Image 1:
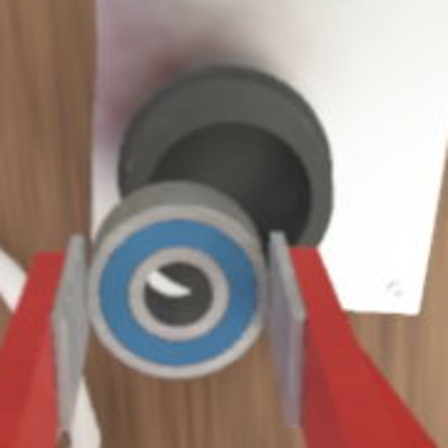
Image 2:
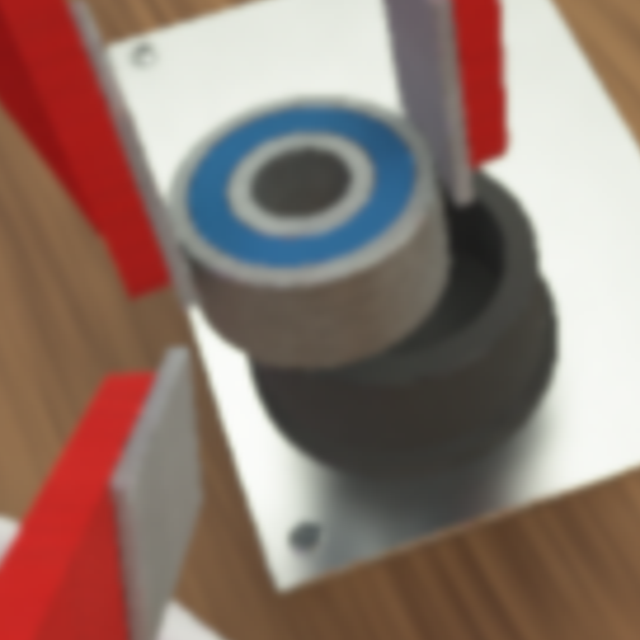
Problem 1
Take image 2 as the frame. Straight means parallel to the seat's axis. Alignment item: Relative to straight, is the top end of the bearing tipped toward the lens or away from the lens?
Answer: The top end is tipped 4° away from the lens.

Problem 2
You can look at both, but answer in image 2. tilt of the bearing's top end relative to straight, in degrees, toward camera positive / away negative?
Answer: -4°

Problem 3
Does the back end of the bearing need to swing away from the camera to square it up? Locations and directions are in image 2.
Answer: No

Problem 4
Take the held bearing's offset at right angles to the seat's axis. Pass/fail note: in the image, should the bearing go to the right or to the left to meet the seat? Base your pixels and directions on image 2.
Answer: To the right

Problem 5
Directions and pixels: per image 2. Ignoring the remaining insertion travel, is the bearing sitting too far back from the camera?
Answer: No.

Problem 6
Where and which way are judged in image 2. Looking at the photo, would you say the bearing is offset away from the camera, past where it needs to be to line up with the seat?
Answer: No

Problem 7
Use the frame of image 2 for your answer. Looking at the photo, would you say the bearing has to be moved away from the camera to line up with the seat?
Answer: Yes
